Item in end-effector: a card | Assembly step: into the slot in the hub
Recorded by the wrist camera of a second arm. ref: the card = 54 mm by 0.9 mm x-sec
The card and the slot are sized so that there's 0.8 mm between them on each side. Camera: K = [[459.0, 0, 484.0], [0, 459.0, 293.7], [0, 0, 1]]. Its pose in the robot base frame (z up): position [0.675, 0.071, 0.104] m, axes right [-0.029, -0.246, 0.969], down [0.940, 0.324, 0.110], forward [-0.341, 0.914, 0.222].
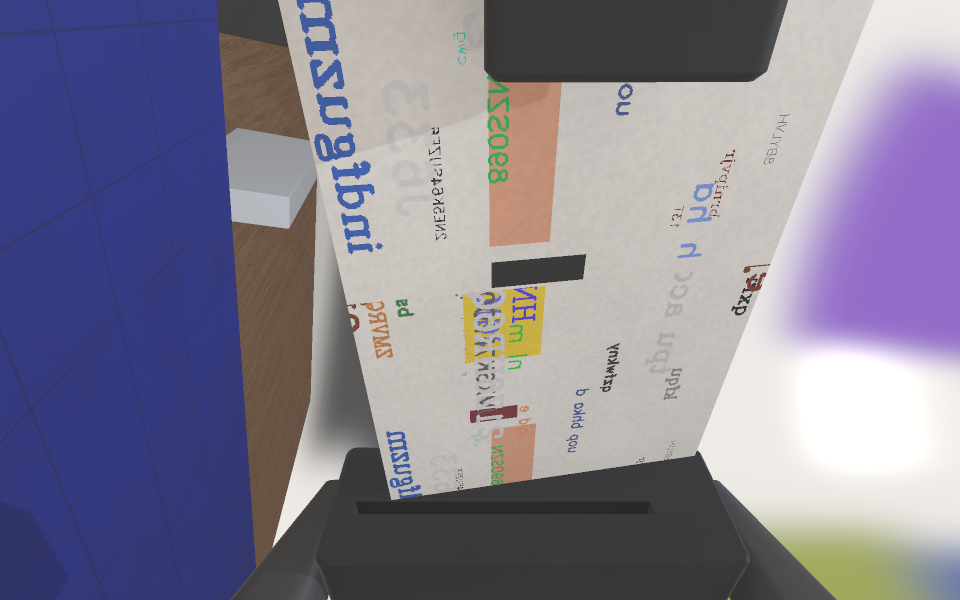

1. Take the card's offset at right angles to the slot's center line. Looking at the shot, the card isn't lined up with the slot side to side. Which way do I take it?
Left
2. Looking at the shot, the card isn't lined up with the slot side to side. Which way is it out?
Right
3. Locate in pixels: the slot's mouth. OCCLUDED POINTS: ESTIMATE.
(503, 507)
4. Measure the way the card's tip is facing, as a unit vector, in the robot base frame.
[0.58, 0.78, 0.23]
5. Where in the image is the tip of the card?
(548, 475)
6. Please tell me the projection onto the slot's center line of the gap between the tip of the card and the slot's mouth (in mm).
9.9 mm
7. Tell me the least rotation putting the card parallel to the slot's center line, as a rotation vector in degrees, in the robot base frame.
[-1, 1, -2]
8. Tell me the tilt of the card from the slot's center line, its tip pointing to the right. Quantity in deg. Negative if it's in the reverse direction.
0.5
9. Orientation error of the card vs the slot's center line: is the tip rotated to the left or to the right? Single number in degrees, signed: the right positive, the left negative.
0.5
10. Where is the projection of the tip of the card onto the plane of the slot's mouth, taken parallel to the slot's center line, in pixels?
(544, 508)
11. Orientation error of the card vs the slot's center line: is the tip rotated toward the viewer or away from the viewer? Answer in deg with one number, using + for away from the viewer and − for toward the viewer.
2.0
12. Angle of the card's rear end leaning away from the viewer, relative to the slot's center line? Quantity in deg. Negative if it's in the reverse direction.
-2.0
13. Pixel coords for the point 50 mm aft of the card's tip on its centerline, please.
(577, 209)
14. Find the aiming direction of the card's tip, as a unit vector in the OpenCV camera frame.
[0.01, 0.82, 0.57]
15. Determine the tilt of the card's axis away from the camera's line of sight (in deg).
34.4 degrees
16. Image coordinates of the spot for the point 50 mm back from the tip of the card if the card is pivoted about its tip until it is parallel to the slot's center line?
(580, 203)
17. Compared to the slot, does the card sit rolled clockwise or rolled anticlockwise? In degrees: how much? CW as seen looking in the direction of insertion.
Anticlockwise, 8.6 degrees
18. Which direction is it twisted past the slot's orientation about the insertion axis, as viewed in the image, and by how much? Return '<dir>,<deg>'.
counterclockwise,8.6
